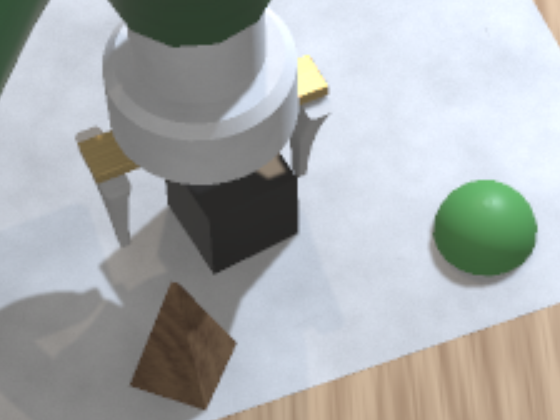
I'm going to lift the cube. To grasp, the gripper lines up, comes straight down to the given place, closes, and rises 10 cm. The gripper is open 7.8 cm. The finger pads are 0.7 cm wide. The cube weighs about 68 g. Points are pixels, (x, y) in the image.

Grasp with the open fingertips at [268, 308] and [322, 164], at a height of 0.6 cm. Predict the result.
It slips out as the fingers close.
